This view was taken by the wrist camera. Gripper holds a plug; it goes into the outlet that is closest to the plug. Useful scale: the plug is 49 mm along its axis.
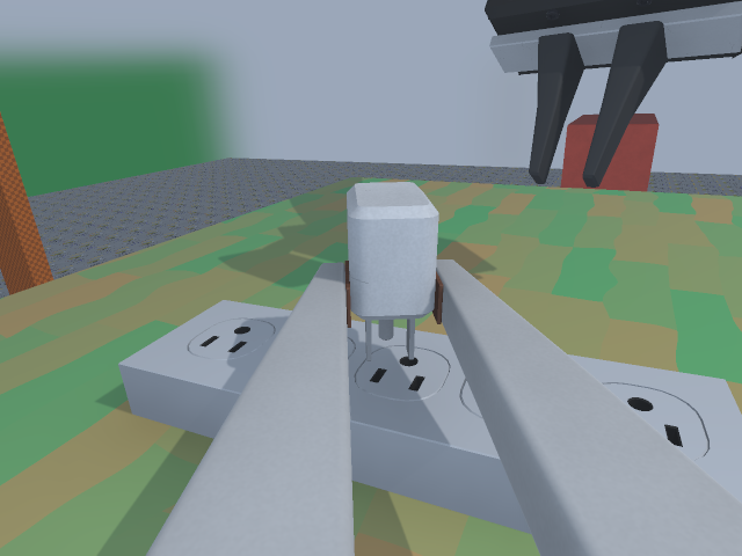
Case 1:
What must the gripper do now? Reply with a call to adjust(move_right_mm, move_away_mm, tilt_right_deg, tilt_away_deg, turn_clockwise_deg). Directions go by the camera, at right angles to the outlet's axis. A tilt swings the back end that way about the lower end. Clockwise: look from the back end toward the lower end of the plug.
adjust(4.6, -1.7, -2, 1, 27)
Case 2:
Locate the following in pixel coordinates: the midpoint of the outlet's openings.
[402, 370]
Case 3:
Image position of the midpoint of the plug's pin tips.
[387, 346]
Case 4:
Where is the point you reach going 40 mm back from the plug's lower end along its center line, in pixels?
[388, 225]
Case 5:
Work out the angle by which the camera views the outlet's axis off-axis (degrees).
57°
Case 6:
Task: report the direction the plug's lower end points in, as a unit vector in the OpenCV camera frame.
[0.01, 0.92, 0.39]
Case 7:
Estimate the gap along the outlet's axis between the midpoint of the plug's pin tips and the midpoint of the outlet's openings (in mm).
7.8 mm
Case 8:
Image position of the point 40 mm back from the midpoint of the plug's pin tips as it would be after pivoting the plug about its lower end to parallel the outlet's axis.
[383, 224]
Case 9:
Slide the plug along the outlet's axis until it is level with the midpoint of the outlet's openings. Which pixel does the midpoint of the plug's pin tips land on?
[388, 367]
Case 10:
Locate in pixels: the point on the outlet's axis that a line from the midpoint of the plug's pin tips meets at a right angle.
[402, 349]
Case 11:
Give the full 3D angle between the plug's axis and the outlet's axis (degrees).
2°
